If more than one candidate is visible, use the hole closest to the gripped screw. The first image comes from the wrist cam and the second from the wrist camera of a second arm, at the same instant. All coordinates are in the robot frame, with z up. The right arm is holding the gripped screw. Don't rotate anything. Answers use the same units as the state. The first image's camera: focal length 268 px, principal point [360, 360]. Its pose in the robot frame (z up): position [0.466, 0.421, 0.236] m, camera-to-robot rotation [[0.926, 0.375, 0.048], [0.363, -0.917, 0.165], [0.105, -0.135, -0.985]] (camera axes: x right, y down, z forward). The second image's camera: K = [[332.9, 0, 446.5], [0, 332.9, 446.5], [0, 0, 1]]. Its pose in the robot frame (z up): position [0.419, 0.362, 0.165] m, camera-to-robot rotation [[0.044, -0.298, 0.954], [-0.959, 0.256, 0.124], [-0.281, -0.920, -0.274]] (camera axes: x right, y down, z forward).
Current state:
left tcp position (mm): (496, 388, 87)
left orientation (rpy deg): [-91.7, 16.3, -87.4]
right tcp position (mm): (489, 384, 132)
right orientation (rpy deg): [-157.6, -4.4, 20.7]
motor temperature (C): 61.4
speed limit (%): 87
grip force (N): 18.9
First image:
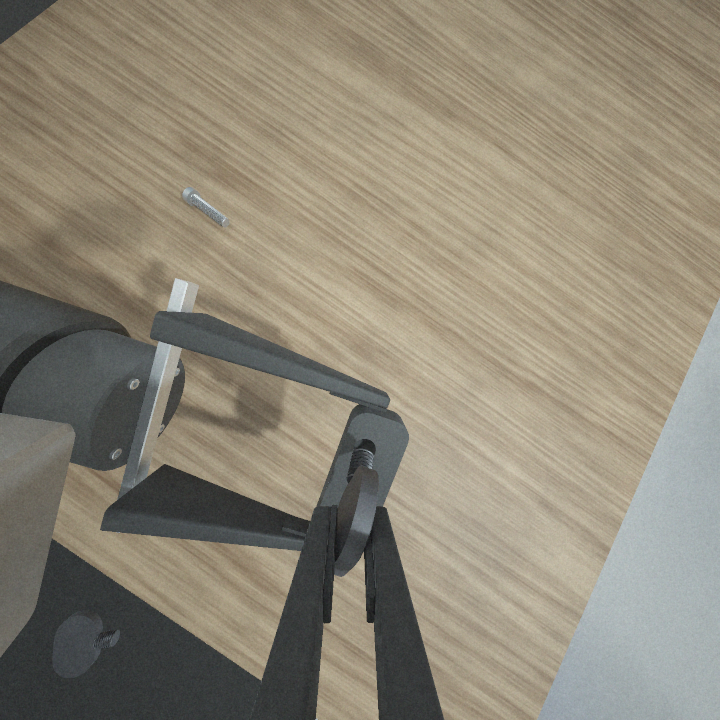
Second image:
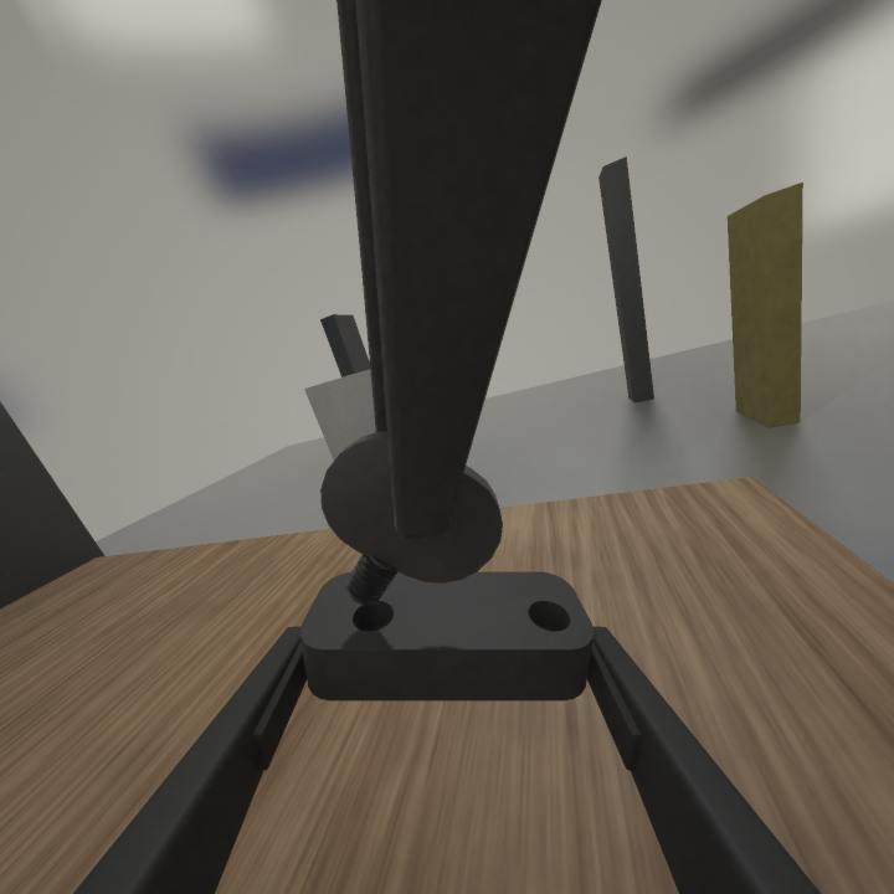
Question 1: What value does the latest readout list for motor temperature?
61.4 C
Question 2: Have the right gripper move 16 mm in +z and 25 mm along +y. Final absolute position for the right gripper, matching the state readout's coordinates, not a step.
(489, 409, 148)
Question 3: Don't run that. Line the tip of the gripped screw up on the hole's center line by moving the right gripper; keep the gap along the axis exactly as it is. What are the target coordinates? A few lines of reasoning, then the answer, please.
Now at (489, 384, 132)
Move by (2, -2, -1)
x: 489 + 2 = 491
y: 384 - 2 = 382
z: 132 - 1 = 131
So: (491, 382, 131)
